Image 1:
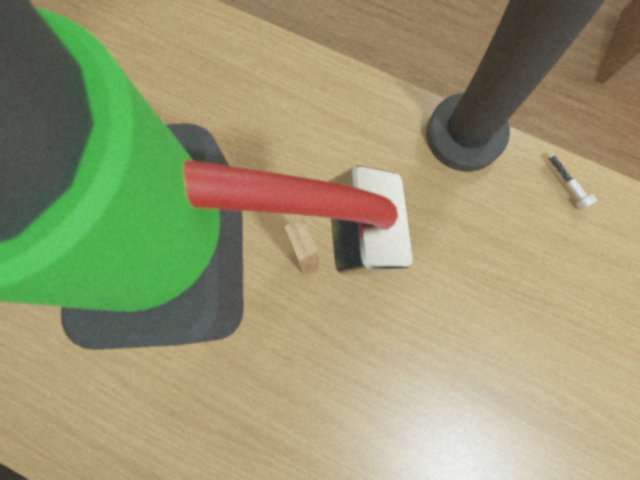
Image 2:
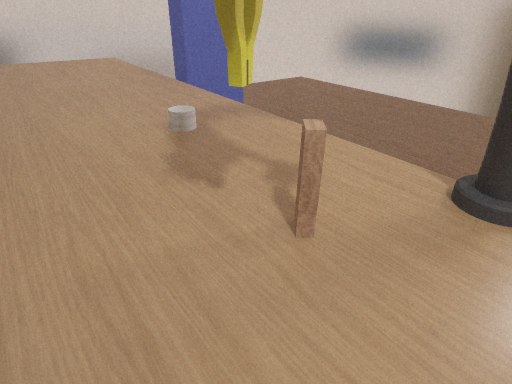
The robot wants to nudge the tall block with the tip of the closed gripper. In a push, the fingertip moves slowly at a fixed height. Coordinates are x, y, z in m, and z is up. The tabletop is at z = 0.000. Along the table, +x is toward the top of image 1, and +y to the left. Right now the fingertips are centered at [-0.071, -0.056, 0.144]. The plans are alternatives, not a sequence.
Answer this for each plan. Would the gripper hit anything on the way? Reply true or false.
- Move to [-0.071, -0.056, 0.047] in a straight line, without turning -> false
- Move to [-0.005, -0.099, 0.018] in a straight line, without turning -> true
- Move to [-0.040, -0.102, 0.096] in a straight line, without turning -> true
